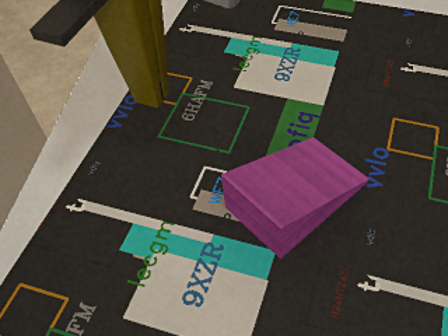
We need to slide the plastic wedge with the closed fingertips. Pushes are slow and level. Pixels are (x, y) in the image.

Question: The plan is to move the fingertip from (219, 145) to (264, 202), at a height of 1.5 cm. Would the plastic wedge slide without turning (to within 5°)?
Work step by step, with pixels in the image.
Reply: In the image, it goes mostly down.
The center of mass is at (285, 194).
The push's line passes left of the center of mass.
Pushing down, left of the center of mass, turns it counterclockwise.
Answer: No
